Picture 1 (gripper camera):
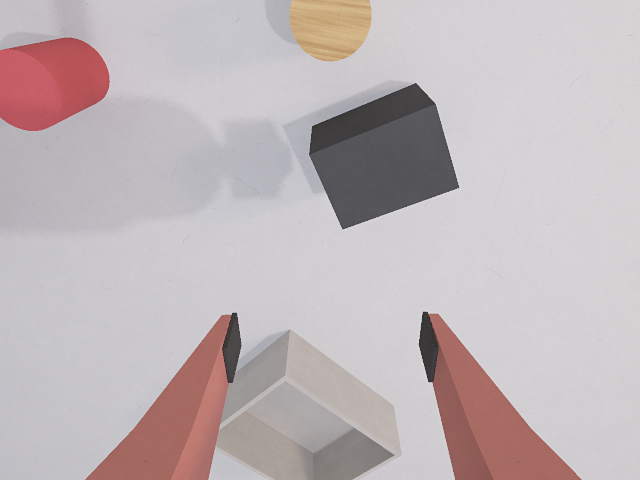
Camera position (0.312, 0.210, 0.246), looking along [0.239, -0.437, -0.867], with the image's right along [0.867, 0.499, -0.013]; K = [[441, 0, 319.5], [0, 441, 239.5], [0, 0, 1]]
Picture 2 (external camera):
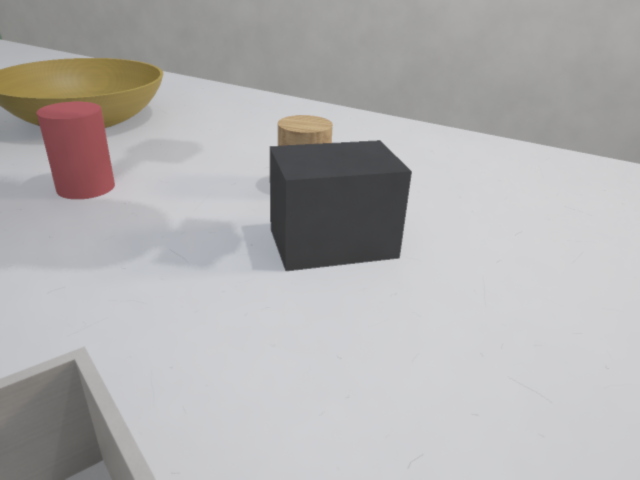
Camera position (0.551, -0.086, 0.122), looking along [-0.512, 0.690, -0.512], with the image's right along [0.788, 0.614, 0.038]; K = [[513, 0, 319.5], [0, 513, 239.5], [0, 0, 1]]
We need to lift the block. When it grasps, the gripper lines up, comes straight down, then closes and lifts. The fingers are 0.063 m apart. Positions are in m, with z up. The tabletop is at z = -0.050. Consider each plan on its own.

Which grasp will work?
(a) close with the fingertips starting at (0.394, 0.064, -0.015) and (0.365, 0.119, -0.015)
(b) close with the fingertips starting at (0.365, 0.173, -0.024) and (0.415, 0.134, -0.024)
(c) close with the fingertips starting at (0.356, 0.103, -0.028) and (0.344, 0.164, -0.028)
(b)

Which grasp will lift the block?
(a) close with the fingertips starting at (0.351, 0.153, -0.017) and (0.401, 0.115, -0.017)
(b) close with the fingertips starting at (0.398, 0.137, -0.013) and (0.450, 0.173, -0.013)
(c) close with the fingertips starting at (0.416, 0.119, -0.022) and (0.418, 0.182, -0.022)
(a)

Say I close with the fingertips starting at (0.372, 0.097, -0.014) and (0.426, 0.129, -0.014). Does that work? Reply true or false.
false

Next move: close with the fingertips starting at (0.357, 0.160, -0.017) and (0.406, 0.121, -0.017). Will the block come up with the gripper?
Yes.

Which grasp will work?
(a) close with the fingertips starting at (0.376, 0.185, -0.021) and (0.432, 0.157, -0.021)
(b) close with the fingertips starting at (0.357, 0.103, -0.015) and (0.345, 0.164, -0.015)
(a)

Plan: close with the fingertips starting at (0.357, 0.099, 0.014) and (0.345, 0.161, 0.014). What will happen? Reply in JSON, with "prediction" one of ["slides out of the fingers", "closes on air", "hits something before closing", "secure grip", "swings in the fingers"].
{"prediction": "closes on air"}
